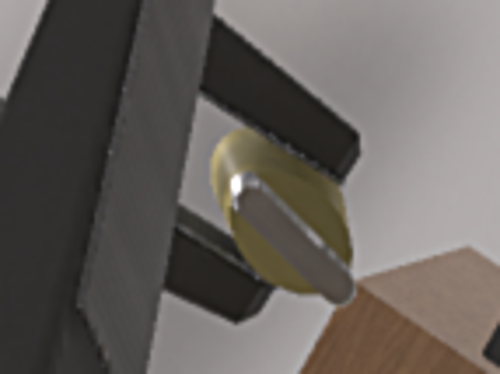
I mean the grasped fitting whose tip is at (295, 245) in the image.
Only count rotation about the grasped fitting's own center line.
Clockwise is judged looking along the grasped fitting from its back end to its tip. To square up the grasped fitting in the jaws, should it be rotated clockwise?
yes

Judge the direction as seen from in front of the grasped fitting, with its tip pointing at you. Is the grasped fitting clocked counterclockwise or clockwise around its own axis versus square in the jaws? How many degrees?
clockwise, 12°

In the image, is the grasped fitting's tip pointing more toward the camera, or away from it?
toward
